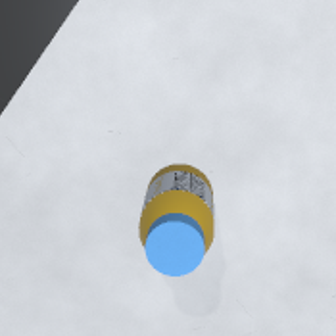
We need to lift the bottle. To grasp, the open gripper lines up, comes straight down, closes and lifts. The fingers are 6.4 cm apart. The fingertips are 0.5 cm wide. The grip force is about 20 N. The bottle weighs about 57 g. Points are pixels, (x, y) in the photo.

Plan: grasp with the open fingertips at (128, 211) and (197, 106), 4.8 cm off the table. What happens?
The fingers miss it, and close on air.
